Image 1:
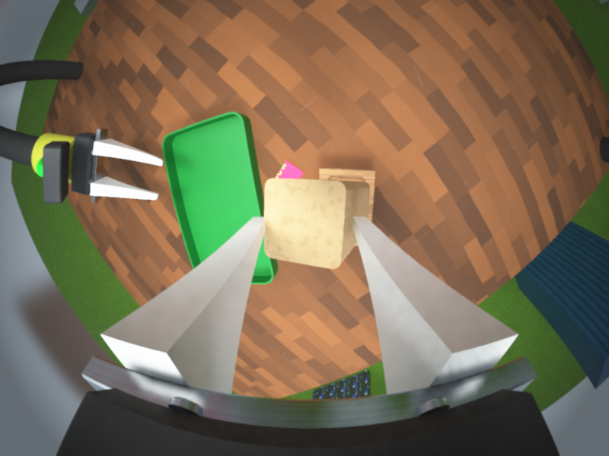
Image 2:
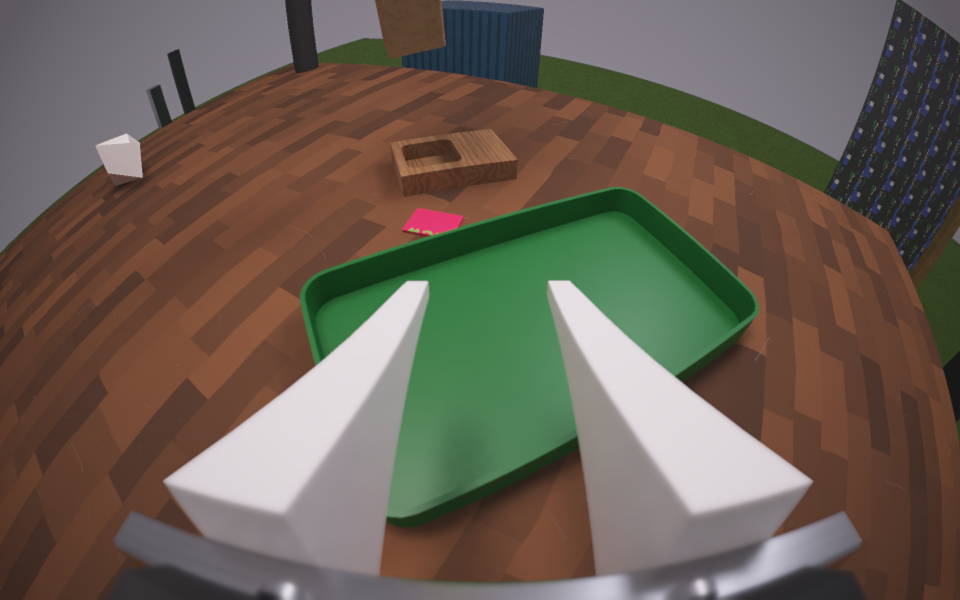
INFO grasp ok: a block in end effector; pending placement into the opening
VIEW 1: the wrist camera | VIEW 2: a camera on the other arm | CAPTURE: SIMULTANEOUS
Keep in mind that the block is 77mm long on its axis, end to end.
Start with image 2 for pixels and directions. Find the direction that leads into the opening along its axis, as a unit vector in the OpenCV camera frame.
[-0.02, 0.67, 0.74]
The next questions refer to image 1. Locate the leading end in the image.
[344, 205]
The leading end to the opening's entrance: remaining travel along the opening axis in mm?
84 mm
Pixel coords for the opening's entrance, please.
[346, 194]
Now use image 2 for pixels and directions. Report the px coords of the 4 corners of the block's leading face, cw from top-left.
[382, 39], [434, 28], [447, 46], [390, 59]
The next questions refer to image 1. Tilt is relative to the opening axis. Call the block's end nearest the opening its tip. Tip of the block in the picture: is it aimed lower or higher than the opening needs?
lower
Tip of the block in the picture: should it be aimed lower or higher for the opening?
higher
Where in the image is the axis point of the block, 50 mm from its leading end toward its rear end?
[322, 214]
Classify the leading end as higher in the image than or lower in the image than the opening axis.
higher
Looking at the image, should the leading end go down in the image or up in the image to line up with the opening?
down
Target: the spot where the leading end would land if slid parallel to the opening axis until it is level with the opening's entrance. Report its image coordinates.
[346, 187]
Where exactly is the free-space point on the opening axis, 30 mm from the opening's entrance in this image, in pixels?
[345, 200]
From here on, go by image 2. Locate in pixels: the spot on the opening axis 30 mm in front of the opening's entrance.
[428, 115]
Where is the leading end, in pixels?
[413, 42]
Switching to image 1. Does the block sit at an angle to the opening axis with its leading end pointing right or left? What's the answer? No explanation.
right
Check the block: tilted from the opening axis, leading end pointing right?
yes
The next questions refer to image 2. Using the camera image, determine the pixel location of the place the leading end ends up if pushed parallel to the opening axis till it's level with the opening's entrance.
[419, 154]
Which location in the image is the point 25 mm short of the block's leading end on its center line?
[407, 8]
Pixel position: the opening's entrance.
[430, 152]
